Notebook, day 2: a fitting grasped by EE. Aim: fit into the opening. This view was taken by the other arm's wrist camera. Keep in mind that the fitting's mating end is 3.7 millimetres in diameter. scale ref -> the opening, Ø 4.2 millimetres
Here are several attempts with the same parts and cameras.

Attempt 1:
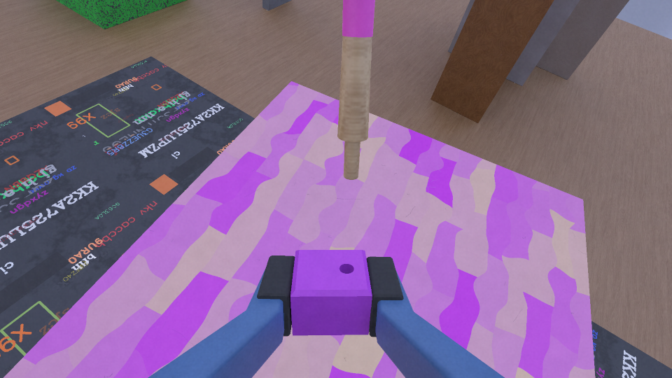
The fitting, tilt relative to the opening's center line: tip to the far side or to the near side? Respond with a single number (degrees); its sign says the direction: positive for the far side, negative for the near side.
0

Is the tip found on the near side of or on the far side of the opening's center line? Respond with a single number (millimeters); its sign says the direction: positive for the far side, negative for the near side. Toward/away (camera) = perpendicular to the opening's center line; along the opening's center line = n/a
0.0

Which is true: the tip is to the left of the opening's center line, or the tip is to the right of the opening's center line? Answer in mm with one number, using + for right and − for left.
0.0

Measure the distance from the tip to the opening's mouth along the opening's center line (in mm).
29.0 mm

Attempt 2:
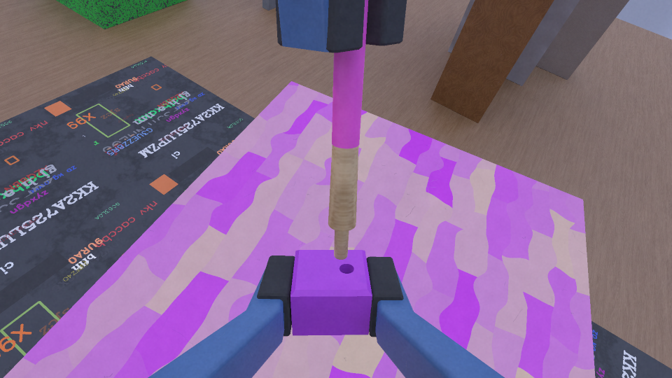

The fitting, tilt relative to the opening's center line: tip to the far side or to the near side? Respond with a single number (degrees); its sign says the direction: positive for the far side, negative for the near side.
0

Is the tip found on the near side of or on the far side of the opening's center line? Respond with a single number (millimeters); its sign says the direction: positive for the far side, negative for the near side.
-3.2

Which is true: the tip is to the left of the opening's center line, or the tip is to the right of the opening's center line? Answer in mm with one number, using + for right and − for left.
-1.8

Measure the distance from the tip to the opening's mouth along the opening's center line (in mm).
7.2 mm

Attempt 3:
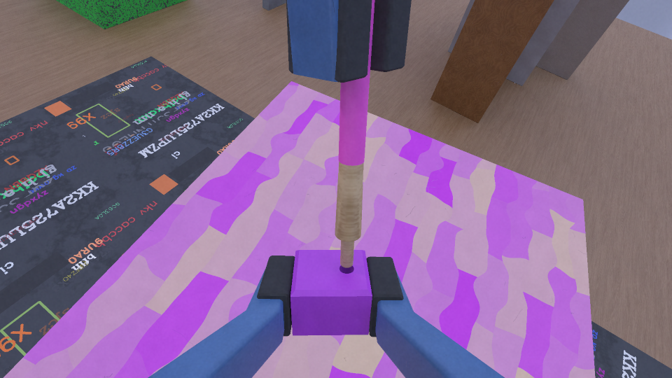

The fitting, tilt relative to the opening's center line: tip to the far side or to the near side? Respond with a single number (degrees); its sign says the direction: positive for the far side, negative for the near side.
0

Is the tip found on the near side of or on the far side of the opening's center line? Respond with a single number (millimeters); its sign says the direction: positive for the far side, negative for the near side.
0.1

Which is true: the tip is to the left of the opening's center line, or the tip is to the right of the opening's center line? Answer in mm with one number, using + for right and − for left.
-0.1

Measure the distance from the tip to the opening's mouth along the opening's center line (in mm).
1.7 mm

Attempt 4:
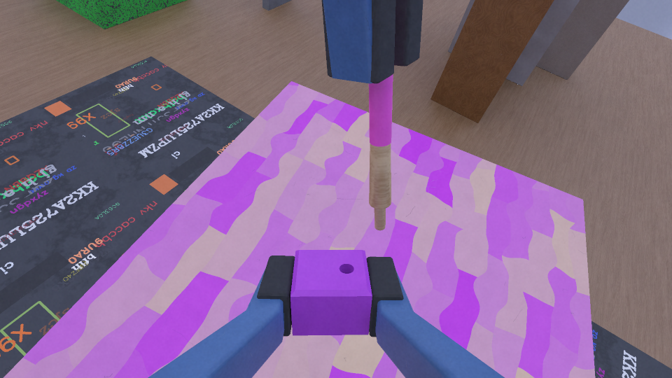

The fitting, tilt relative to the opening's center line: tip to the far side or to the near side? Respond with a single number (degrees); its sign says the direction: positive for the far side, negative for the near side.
6

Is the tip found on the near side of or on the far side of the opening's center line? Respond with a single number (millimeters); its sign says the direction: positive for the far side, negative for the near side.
21.5

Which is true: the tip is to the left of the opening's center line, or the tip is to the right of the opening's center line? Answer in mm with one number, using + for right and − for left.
9.2

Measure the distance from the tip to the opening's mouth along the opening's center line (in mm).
0.4 mm

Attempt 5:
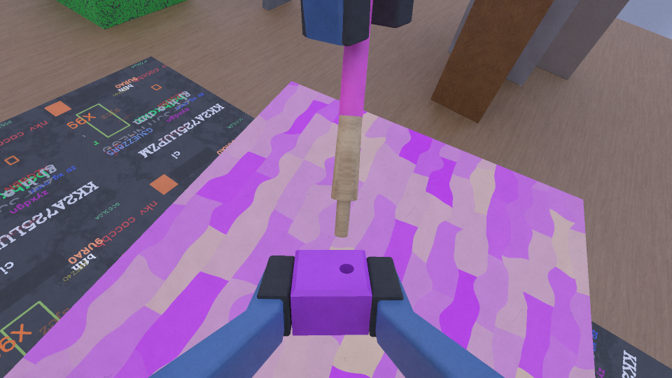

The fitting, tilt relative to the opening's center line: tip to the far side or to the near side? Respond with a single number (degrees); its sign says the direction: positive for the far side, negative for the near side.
-19

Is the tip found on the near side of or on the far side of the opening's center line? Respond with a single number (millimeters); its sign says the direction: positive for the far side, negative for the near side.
0.7

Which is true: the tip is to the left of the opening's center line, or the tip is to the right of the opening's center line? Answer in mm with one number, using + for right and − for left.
-1.9

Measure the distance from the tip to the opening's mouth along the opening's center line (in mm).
10.9 mm

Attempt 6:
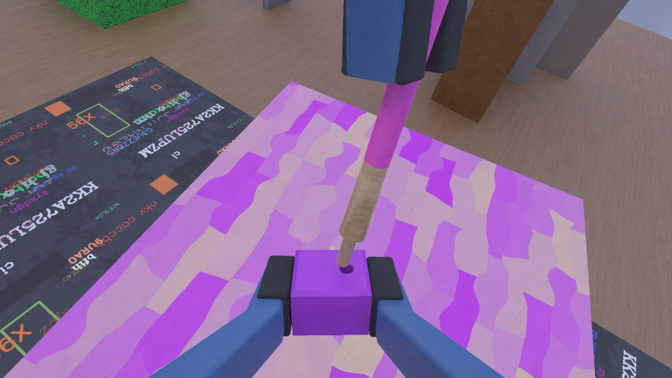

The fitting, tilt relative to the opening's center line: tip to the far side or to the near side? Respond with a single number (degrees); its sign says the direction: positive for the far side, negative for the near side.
1

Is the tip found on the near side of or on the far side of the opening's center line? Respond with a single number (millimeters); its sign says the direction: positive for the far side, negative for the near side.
-1.0

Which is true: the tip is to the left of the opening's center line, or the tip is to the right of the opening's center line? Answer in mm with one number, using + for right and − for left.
-1.3

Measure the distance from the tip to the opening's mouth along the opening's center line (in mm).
3.0 mm

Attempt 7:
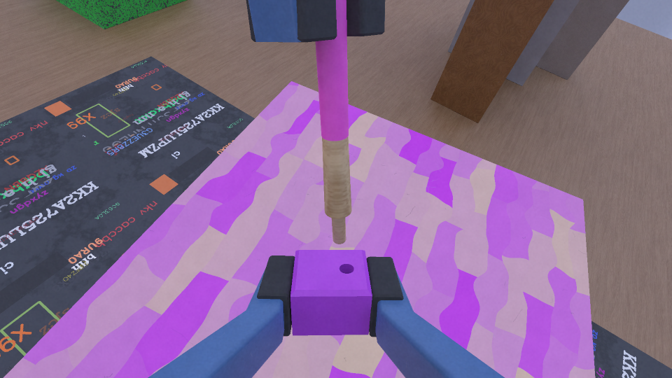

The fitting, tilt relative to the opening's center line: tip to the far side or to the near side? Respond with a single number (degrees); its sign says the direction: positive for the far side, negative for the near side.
6

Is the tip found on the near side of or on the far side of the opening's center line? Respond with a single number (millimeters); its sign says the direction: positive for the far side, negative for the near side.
1.7

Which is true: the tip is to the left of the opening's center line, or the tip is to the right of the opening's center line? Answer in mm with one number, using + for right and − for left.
-2.3

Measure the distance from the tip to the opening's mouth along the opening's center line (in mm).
8.6 mm

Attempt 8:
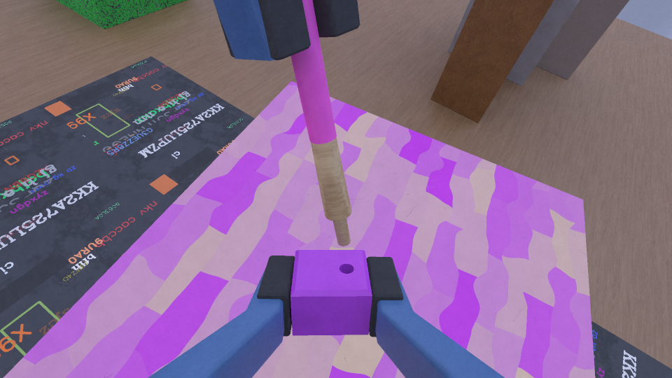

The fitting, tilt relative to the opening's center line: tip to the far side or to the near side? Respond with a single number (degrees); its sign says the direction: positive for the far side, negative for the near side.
6

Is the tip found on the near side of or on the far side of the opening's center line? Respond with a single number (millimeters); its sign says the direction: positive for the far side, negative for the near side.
0.9

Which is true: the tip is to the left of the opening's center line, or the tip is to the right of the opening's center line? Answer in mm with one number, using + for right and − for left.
-1.0

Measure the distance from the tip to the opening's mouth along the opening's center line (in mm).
8.7 mm
